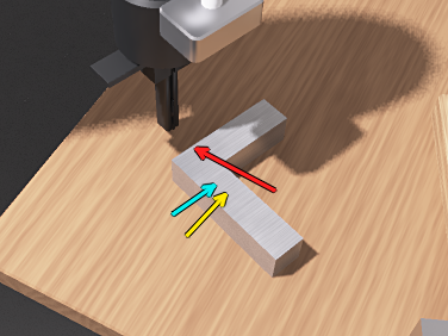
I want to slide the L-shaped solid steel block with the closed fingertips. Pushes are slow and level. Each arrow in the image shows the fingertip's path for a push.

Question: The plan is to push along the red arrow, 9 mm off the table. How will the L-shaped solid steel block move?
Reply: It slides, and turns counterclockwise by about 15° (seen from above).
